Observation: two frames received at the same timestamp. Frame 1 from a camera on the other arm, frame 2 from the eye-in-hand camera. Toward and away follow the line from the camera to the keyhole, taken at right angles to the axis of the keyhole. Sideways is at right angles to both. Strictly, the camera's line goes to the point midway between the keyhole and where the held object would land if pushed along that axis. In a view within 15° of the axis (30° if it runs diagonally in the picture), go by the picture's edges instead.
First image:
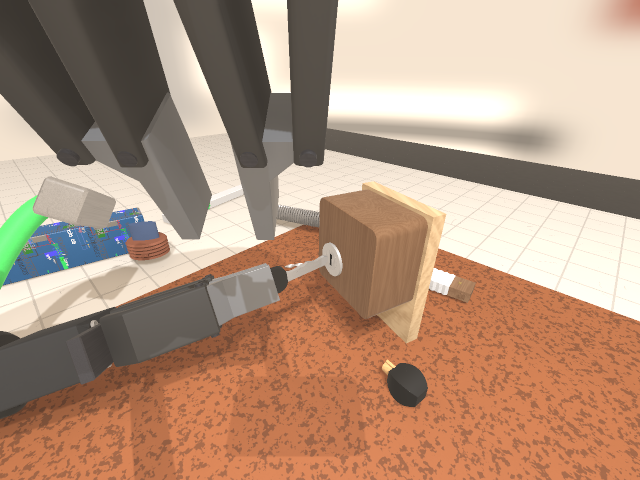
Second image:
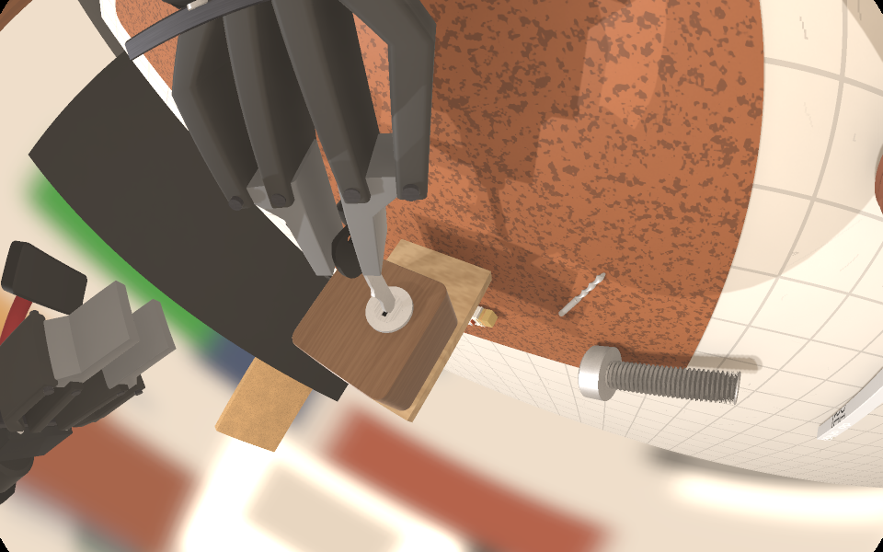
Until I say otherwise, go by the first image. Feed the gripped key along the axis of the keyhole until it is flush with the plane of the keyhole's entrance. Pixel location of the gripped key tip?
[329, 257]
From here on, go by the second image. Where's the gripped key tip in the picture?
[390, 309]
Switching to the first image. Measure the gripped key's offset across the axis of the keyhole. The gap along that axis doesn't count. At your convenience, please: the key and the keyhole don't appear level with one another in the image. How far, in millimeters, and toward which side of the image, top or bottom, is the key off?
Toward the top, 2 mm
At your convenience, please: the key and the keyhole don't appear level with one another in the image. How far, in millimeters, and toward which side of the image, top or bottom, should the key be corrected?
Toward the bottom, 2 mm
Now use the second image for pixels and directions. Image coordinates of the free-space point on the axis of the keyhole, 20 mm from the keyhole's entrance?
[373, 288]
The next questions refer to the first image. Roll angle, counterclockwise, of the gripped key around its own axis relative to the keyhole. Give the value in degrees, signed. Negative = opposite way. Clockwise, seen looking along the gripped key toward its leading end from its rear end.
-0.6
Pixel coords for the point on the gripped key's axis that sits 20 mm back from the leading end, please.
[303, 268]
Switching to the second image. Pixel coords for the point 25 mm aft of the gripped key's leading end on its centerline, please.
[371, 278]
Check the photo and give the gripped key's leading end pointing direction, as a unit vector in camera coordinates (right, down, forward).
[0.19, 0.61, 0.77]
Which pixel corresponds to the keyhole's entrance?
[388, 308]
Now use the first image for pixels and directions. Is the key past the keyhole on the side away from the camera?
Yes
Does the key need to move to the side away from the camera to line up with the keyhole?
No
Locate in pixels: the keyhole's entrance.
[330, 259]
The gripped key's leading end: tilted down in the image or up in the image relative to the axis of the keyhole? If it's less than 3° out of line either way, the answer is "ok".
Up
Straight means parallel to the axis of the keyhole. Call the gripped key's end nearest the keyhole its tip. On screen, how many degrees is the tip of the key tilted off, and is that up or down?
7.2°, up
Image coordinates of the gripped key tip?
[327, 257]
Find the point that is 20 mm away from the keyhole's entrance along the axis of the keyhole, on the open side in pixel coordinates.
[305, 267]
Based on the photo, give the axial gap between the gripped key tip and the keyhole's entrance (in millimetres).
2
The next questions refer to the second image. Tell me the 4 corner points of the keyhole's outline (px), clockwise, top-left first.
[391, 299], [395, 301], [385, 316], [381, 314]
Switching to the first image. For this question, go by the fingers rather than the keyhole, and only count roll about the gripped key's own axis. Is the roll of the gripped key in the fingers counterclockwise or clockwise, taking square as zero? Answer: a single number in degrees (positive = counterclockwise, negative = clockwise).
-31.6
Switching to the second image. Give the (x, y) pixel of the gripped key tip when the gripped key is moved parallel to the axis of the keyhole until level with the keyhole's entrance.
[391, 311]
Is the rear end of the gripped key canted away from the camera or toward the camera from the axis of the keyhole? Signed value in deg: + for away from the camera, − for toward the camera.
6.0
